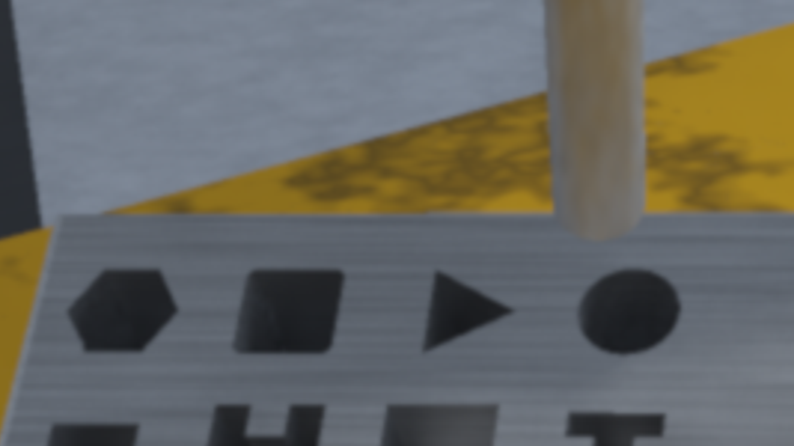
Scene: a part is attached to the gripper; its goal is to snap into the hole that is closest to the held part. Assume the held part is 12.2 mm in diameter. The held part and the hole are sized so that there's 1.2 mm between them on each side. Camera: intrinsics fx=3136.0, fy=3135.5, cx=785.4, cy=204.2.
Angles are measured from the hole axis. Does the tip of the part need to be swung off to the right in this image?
Yes.
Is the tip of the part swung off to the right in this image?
No.
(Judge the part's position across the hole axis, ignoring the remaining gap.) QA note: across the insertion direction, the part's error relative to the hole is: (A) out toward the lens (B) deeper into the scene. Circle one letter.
A
